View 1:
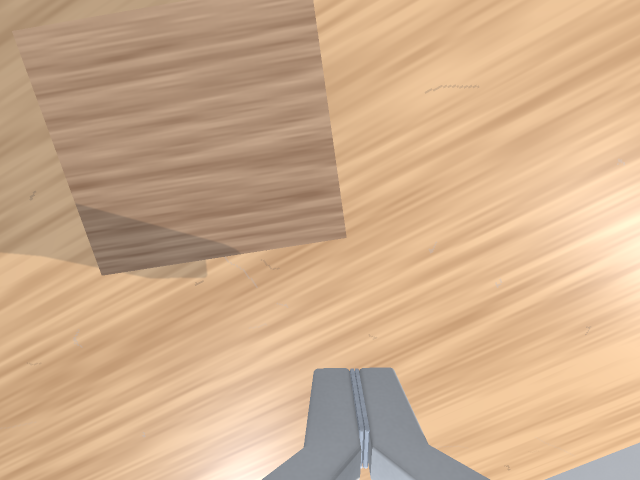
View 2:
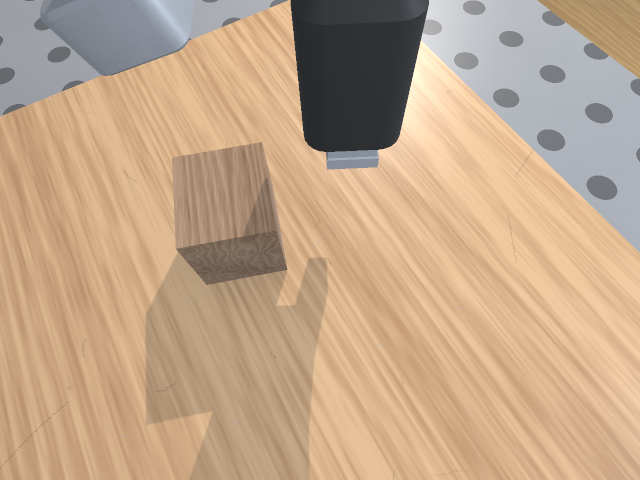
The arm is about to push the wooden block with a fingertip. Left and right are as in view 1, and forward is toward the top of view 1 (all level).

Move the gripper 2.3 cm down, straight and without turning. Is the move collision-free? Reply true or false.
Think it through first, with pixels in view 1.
Path of the gripper's tip: (353, 384) to (345, 334)
Height above the table: 4.4 cm to 2.1 cm
Nothing is in the way.
Answer: true

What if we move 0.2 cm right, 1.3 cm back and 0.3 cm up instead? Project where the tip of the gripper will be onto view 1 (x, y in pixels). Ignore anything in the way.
(361, 436)

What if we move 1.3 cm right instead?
(407, 384)

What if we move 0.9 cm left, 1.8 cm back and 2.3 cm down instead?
(315, 382)

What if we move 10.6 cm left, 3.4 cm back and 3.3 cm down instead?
(41, 406)

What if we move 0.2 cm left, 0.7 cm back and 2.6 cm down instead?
(338, 348)

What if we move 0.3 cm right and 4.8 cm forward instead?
(374, 192)
